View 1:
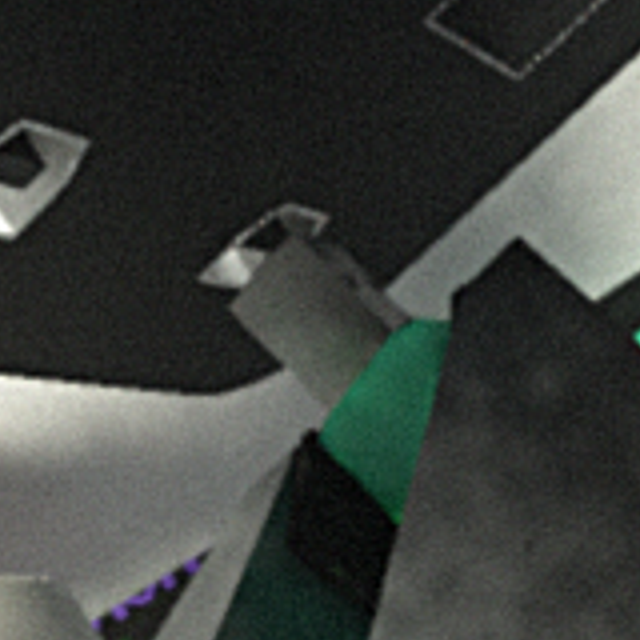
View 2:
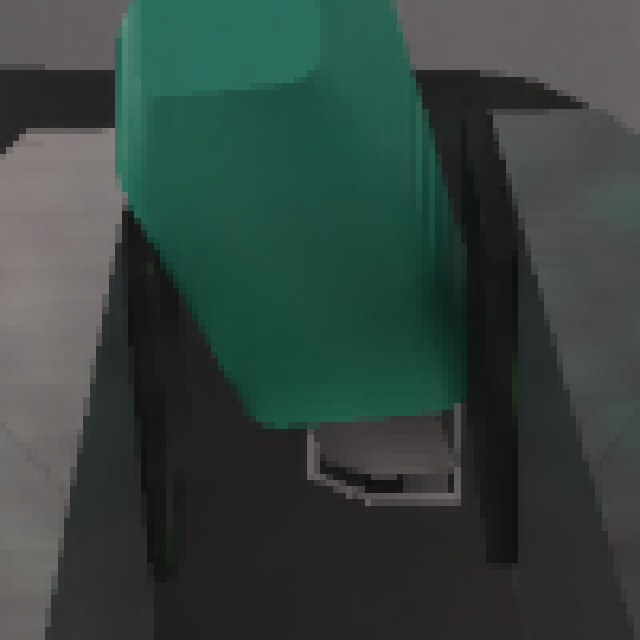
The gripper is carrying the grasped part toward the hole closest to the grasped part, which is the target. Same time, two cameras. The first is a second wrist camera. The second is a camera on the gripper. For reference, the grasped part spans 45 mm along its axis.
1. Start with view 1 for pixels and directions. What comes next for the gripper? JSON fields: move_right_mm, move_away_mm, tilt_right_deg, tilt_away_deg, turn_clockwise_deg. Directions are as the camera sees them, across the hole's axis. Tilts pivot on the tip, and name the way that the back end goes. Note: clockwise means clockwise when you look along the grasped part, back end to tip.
{"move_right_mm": 0.2, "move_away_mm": -0.1, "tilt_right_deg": -8, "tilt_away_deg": 3, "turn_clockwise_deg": 3}
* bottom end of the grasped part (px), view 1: (283, 272)
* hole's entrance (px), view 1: (268, 248)
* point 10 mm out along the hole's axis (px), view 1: (341, 349)
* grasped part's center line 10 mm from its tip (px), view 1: (371, 359)
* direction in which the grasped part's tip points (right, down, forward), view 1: [-0.68, -0.62, 0.39]
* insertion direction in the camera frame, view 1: [-0.58, -0.73, 0.36]
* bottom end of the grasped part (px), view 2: (388, 410)
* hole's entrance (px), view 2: (385, 423)
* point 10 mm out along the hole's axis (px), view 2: (386, 359)
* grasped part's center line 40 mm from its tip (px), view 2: (251, 78)
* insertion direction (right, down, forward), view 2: [0.02, 0.52, 0.85]
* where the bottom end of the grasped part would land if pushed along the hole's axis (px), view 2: (388, 423)
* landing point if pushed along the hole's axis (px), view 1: (267, 249)
